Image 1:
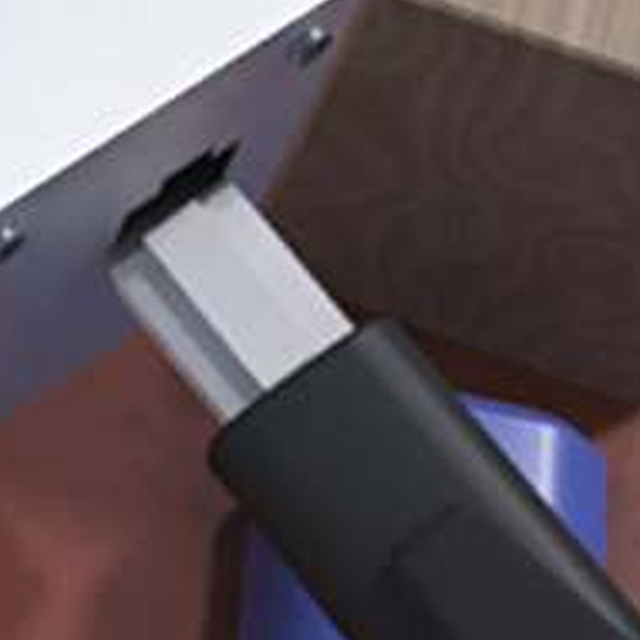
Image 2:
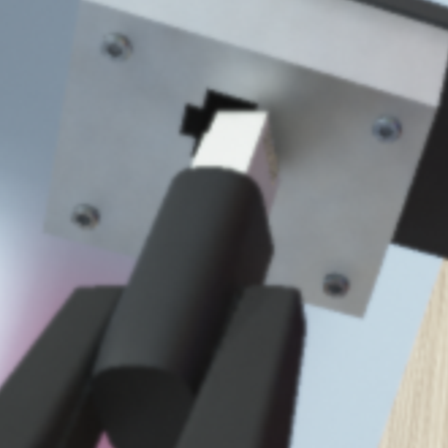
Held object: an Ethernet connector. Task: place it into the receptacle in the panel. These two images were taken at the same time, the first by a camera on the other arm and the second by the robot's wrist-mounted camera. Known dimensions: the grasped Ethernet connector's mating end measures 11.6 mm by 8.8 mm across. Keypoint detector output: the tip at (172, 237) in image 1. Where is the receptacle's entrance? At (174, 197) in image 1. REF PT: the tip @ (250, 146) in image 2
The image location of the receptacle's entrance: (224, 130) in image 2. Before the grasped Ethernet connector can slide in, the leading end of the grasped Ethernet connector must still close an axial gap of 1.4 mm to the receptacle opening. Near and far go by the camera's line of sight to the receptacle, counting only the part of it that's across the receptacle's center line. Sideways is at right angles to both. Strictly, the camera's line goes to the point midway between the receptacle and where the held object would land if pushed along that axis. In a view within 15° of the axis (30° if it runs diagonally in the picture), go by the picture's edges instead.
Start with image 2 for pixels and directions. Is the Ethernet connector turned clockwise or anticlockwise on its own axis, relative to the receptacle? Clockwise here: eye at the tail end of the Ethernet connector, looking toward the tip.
Anticlockwise
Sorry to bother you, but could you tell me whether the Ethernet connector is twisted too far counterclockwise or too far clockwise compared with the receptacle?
Counterclockwise
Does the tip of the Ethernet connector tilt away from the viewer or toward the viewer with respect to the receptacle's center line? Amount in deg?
3° toward
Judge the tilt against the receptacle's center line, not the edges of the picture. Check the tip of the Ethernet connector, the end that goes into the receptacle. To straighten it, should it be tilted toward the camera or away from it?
Away from it
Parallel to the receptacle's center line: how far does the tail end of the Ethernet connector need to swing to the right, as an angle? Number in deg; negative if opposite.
-1
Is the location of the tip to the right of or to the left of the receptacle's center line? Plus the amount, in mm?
4.0 mm right
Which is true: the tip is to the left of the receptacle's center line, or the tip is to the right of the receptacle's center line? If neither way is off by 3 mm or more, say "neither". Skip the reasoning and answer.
Right
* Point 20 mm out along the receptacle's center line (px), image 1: (353, 393)
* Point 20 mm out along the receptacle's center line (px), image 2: (185, 219)
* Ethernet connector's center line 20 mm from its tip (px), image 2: (214, 243)
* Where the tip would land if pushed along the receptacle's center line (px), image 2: (252, 140)
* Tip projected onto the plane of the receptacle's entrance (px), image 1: (160, 223)
